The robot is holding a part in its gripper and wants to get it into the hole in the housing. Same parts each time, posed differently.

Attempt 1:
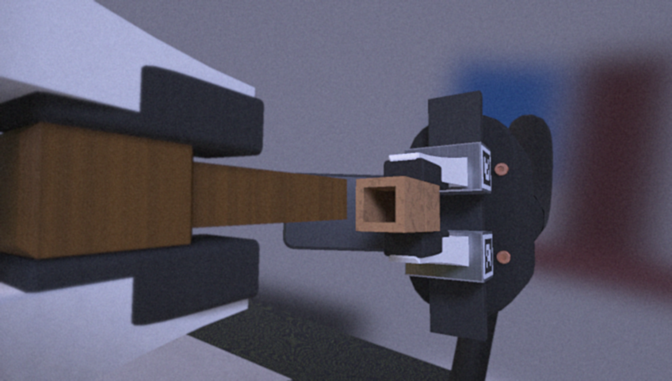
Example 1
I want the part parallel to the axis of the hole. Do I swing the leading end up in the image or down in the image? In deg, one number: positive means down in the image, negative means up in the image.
2

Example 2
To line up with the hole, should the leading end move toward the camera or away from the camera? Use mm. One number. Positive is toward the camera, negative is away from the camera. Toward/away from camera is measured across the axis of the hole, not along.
0.0

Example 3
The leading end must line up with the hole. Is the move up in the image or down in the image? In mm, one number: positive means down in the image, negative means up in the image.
0.0

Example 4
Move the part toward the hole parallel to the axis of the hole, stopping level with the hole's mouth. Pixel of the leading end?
[379, 204]

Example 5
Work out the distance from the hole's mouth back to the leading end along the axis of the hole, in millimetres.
21.2 mm

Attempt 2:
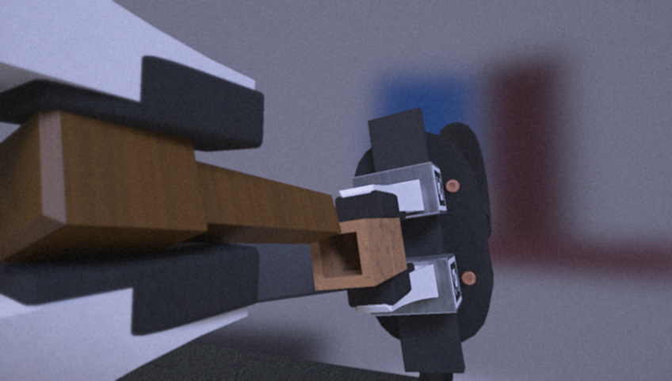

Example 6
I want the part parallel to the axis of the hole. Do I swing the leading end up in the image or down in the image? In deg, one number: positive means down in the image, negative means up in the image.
-5

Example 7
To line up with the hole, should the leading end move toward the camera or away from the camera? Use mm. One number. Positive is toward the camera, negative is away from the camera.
1.4

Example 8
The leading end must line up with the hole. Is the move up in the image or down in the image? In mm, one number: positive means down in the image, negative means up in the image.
7.5

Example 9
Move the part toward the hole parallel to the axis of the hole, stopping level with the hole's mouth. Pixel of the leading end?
[328, 219]

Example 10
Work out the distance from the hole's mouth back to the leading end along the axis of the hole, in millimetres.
3.9 mm

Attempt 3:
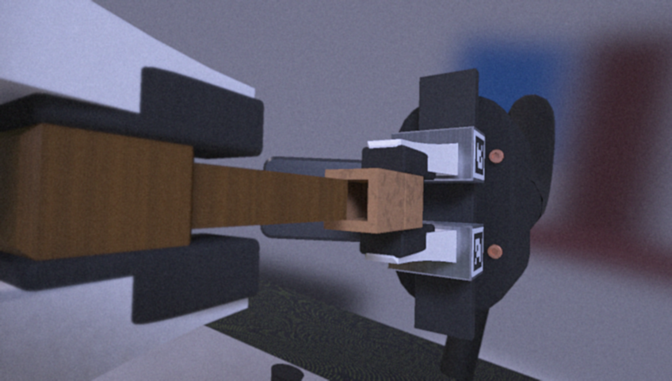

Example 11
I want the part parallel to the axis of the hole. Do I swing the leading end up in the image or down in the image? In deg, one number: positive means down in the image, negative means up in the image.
0

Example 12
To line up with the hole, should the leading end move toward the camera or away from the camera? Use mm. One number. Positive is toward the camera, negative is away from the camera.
0.0

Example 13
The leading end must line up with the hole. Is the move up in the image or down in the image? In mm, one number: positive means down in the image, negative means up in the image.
0.0

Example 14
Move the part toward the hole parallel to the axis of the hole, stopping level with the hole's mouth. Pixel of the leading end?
[349, 199]

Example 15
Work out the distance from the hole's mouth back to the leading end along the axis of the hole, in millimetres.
7.3 mm

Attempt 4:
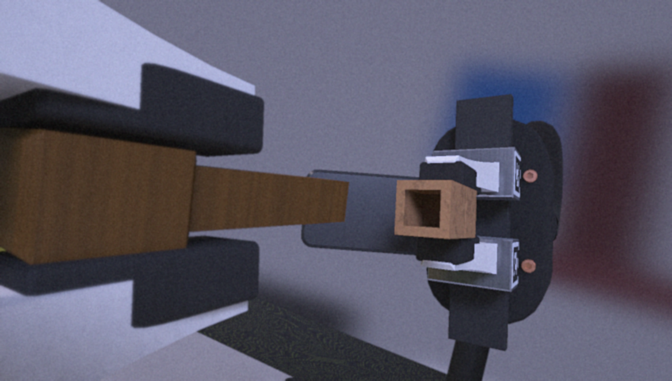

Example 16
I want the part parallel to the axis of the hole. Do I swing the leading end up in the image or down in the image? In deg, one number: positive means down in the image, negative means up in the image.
4

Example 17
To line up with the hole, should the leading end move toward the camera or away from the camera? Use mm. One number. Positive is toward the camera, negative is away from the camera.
10.1

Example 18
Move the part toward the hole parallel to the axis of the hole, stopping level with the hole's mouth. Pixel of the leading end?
[382, 206]

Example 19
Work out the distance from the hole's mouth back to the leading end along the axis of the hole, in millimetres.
23.2 mm

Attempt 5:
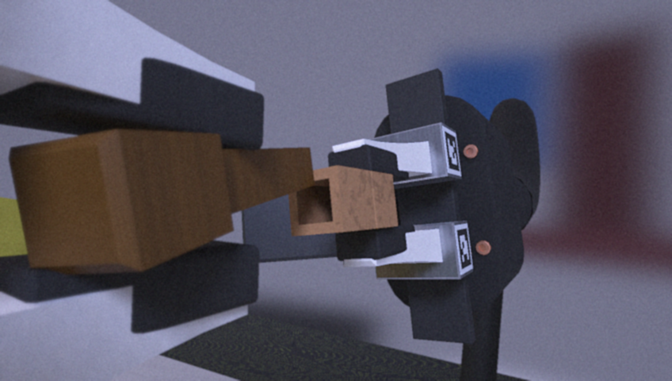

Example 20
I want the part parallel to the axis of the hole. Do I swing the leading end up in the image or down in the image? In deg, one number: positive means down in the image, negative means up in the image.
8

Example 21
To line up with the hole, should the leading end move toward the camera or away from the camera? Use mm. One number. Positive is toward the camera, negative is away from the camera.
3.3

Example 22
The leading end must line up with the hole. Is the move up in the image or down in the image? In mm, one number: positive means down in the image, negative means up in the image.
6.6

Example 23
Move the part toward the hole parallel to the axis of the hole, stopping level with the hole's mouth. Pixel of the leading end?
[303, 169]

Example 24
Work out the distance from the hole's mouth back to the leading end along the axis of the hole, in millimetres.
2.8 mm

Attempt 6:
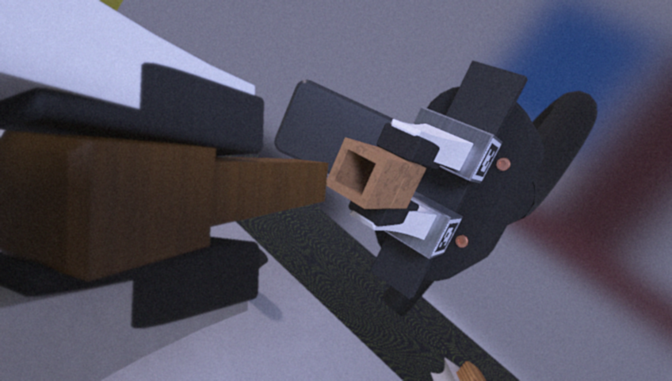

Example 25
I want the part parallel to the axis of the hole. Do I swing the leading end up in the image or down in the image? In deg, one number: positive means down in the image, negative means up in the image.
4

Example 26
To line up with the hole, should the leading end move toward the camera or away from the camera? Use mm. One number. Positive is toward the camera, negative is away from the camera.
-0.8

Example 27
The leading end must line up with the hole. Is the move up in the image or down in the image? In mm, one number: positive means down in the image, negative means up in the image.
-2.8

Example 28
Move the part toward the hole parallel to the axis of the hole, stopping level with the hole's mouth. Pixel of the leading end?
[356, 184]

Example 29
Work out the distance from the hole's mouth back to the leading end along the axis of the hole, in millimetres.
18.7 mm

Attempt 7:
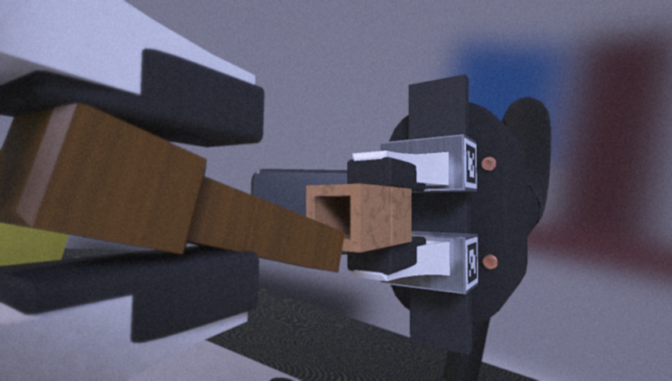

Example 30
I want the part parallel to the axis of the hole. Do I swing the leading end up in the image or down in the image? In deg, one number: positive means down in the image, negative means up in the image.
-14

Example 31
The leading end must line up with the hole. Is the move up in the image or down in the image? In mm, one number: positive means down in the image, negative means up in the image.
-6.3

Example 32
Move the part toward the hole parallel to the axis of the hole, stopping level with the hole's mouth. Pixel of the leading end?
[333, 248]

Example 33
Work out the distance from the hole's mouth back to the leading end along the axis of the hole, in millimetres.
3.1 mm

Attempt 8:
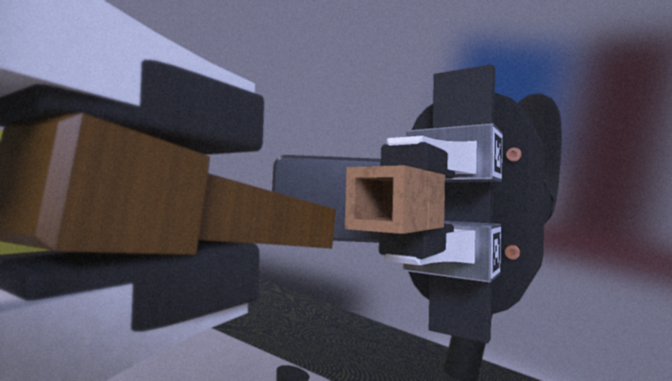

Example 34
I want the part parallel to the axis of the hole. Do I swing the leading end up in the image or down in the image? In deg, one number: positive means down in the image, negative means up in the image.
-7

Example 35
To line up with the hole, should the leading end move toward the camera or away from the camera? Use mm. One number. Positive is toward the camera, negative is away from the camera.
8.8

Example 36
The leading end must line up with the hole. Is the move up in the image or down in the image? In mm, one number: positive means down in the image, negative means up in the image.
-5.4

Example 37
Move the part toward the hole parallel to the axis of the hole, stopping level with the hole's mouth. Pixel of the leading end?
[337, 226]

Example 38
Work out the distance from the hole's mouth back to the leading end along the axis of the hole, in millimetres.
7.4 mm
